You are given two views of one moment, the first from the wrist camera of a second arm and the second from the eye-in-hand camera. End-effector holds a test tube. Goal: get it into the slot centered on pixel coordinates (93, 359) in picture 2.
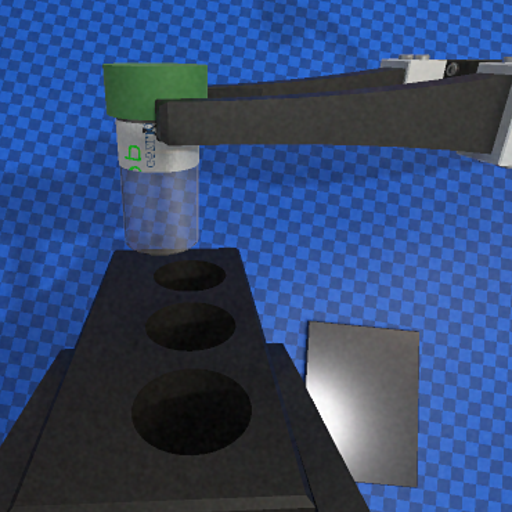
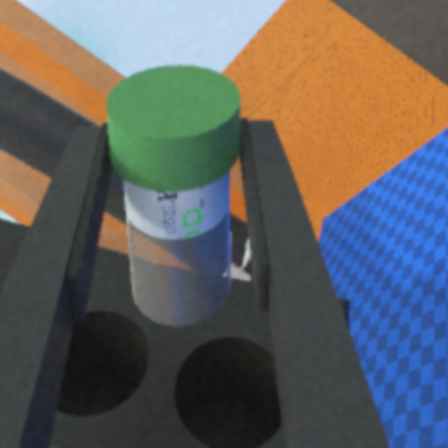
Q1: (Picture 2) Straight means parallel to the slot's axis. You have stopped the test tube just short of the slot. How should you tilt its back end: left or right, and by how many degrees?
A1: Right, 3°

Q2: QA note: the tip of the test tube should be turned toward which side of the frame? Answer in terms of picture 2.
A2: Left

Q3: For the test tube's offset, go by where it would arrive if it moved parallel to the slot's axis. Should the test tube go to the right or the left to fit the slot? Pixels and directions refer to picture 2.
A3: It should go to the left.

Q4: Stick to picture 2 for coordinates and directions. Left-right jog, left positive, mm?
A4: 22.0 mm

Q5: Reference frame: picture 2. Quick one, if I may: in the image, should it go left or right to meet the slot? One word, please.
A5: left

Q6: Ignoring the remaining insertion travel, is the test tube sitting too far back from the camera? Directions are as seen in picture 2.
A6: Yes.

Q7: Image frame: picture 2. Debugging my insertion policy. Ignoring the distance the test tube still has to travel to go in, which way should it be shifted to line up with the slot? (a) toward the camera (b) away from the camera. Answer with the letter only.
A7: a

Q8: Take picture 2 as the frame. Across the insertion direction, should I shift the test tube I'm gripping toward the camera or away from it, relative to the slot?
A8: I should shift it toward the camera.
